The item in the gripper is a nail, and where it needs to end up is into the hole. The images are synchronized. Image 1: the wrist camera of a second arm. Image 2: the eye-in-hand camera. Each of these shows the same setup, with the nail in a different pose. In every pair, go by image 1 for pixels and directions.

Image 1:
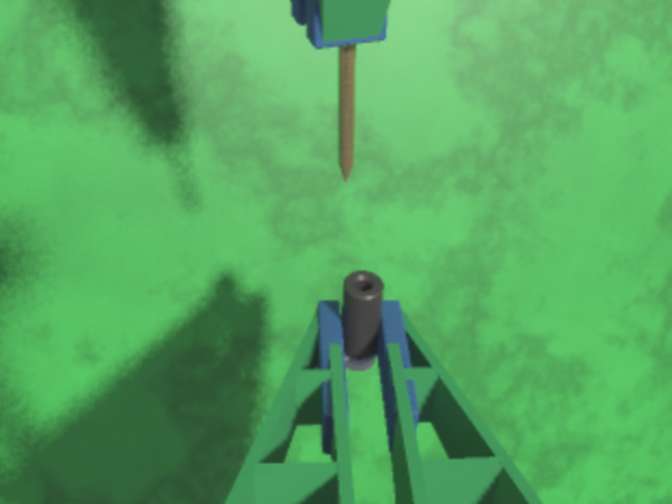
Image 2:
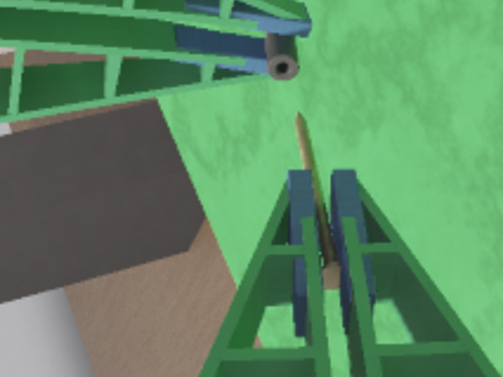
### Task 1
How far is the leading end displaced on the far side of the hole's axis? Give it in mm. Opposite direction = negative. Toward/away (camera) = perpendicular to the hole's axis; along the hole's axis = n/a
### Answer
0.6

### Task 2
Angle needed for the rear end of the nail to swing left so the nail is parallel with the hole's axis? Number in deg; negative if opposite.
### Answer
-2

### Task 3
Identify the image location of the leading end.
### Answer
x=345, y=181

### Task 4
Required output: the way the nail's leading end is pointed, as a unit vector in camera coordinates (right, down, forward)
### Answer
[0.03, 0.73, 0.68]

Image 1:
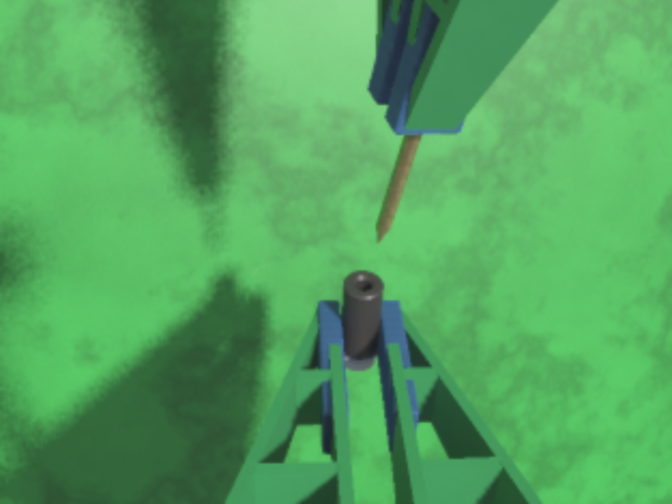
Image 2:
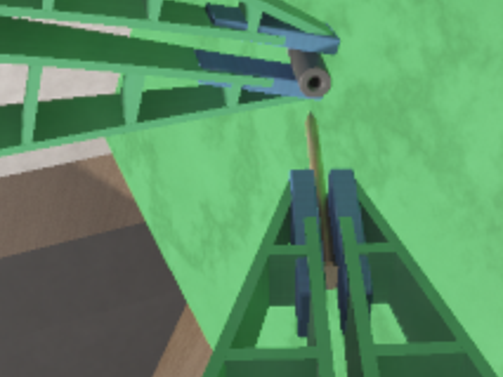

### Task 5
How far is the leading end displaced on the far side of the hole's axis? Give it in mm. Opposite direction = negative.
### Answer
-3.3

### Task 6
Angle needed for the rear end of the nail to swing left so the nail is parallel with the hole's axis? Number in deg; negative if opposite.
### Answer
10

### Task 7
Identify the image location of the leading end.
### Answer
x=377, y=242

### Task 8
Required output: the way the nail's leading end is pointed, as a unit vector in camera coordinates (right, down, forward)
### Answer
[-0.16, 0.65, 0.74]

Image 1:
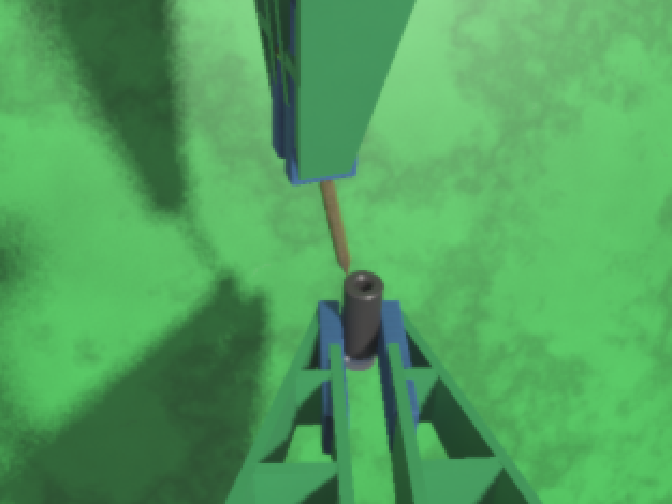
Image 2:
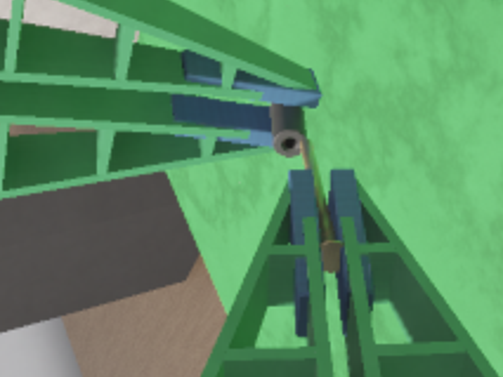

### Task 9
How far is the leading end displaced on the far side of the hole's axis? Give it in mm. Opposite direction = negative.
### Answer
2.1

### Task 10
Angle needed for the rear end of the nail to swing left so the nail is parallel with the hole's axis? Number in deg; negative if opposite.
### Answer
-11

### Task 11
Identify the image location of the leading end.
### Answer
x=346, y=274

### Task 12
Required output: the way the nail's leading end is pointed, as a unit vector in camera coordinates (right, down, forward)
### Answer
[0.20, 0.65, 0.73]

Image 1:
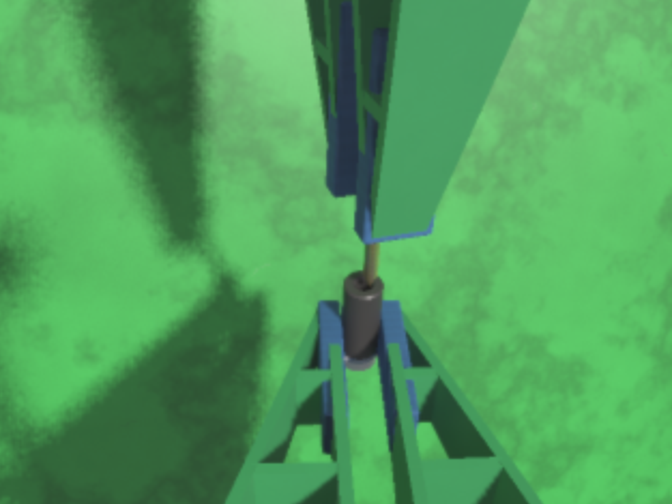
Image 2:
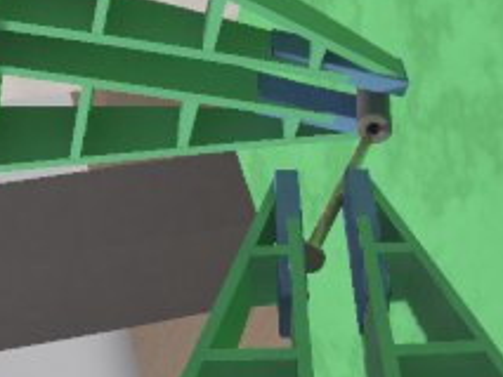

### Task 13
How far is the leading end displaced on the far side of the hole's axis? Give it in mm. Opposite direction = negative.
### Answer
-0.6

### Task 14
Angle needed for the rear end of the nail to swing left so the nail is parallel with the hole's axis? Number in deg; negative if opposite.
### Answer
0

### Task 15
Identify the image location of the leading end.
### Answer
x=369, y=284

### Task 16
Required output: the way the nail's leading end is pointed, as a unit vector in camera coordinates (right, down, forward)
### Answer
[0.04, 0.48, 0.88]
